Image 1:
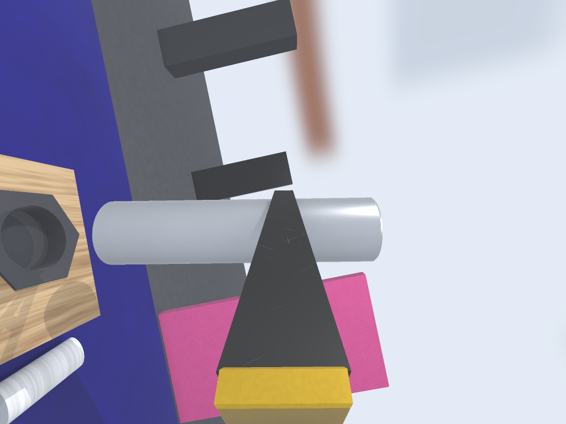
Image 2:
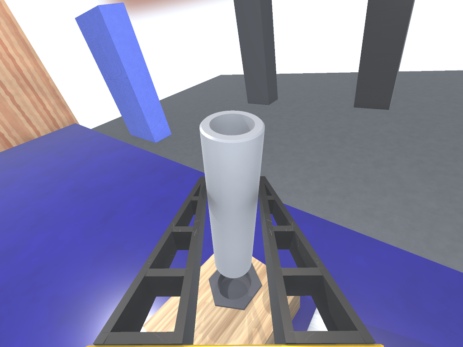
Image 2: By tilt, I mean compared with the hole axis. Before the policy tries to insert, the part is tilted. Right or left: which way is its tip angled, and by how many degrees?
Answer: Left, 7.9 degrees

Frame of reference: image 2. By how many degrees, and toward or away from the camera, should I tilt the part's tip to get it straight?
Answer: 8.0 degrees, toward the camera.

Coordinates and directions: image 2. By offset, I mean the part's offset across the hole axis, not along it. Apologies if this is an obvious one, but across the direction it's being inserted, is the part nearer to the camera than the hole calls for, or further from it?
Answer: nearer

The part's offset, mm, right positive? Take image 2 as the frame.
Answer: 5.1 mm

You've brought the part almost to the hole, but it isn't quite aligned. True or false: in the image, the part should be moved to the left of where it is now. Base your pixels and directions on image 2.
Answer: True

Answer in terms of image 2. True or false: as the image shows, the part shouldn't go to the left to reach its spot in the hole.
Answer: False
